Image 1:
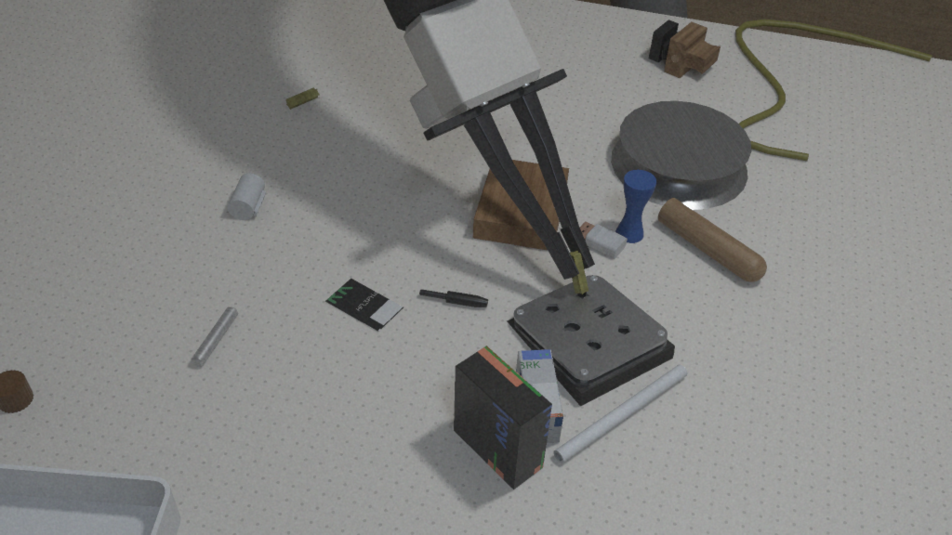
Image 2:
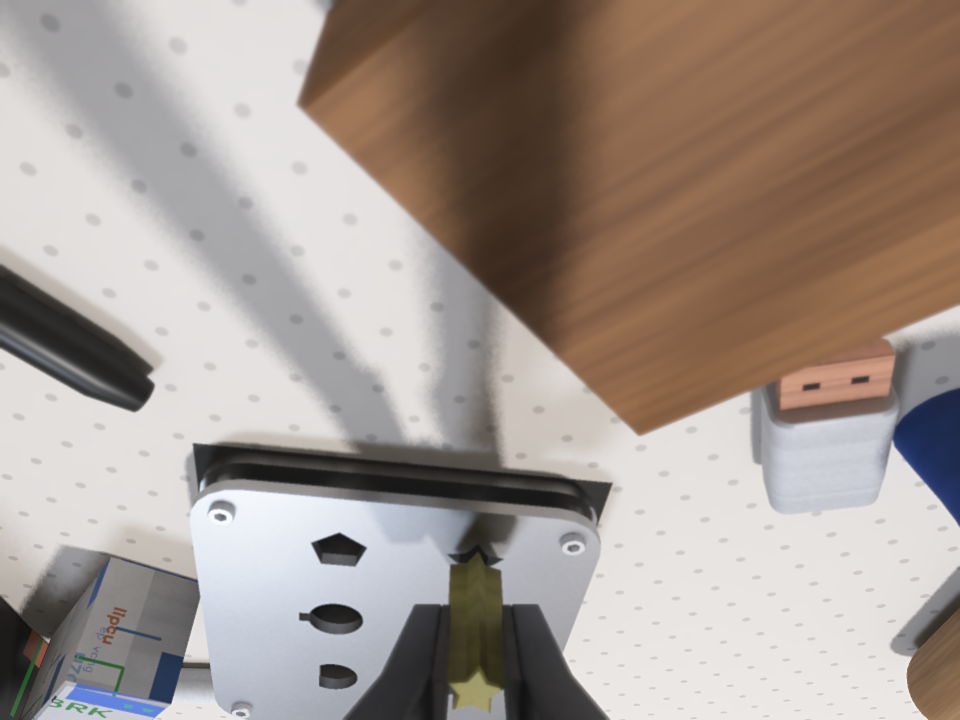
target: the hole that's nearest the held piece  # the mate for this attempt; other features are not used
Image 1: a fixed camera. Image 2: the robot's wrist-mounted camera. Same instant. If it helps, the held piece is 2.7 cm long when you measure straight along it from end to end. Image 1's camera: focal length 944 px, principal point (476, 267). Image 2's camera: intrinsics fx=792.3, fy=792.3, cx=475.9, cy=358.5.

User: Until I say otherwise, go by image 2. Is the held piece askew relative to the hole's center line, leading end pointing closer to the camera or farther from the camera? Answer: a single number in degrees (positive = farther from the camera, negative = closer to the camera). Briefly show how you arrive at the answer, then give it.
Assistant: If it were straight, the held piece would be seen about 54° from end-on
It's seen about 36° from end-on
Its tail end leans 54 - 36 = 18° closer to the camera, so its leading end points farther from the camera
=> 18
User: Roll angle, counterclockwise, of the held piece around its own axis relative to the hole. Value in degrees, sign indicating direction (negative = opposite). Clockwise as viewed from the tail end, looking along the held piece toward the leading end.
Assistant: 0
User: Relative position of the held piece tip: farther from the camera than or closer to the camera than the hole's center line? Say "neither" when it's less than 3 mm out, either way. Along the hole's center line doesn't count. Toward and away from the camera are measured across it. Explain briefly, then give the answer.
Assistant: Image 2: leading end at (474, 572), hole at (474, 562)
Image 1: leading end at (582, 291), hole at (582, 294)
Let g be the gap along the axis, d the offset away from image 2's camera, and s the offset to the right in image 2
s ≈ 0.0 mm
In image 2 it looks 1.7 mm out along the axis: 0.81 g + 0.59 d = 1.7
In image 1 it looks 1.7 mm out along the axis: 0.77 g - 0.44 d + 0.46 s = 1.7
Solving: g = 2.2 mm, d = -0.1 mm
=> neither
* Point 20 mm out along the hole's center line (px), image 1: (582, 269)
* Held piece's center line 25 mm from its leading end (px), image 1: (574, 256)
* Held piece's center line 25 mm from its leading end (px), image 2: (475, 681)
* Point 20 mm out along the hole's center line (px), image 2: (474, 670)
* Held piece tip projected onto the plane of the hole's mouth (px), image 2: (474, 562)
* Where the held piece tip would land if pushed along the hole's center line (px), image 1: (582, 294)
